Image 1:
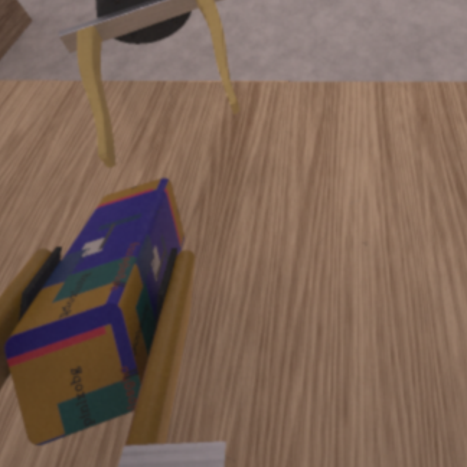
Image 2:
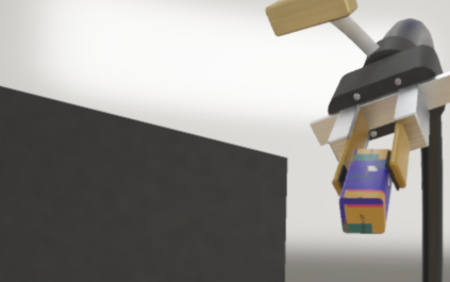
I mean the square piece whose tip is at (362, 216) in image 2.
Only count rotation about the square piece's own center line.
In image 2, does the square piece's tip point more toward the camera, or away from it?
Toward
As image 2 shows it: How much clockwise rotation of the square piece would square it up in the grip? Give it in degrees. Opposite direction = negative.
-19.1
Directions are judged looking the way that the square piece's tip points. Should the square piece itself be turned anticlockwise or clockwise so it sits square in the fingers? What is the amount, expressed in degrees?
Clockwise, 19.1°
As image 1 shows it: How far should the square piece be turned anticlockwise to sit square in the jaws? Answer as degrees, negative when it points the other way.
-19.1
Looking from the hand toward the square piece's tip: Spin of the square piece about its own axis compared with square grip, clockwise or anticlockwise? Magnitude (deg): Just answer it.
Anticlockwise, 19.1°
